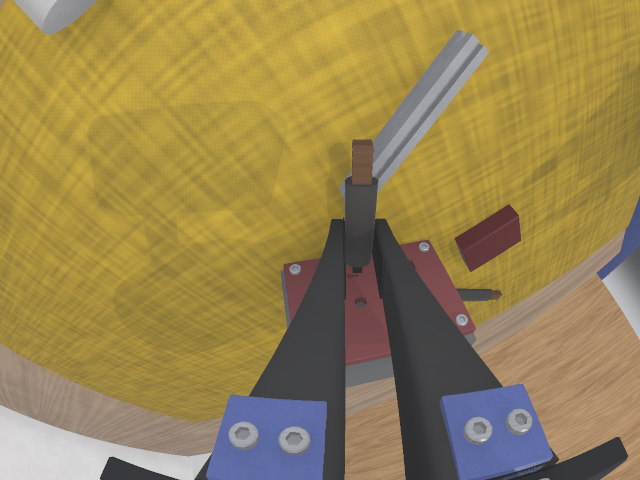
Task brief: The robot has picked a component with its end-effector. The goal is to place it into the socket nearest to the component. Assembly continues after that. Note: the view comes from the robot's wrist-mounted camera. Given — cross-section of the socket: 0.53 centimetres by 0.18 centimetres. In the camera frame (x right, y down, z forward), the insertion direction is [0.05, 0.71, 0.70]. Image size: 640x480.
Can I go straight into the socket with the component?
No. Twist the component 12.2° anticlockwise, as seen from its rear end. Move the component 2.0 mm to the left and 2.2 mm toward the viewer. Then push it straight in.
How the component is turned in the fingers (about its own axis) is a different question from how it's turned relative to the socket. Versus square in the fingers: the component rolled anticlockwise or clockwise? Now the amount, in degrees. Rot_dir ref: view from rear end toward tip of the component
Unclear from this view: probably between 24.0° clockwise and 7.0° anticlockwise. I'd look again from closer, or from another side.
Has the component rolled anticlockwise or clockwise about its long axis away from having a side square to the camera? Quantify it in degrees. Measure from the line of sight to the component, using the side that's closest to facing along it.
Unclear from this view: somewhere between 9.0° clockwise and 22.0° anticlockwise. A closer look or another angle would help.
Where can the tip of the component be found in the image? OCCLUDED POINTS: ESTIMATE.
(357, 272)
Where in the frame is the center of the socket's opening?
(352, 275)
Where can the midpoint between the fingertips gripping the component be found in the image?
(358, 234)
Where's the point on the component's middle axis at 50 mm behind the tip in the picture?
(361, 183)
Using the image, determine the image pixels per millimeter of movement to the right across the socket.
2.1
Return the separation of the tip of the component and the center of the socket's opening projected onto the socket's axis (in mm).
0.2 mm
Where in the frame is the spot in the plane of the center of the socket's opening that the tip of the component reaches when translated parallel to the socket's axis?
(357, 272)
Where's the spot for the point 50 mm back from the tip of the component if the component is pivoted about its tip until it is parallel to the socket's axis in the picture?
(361, 183)
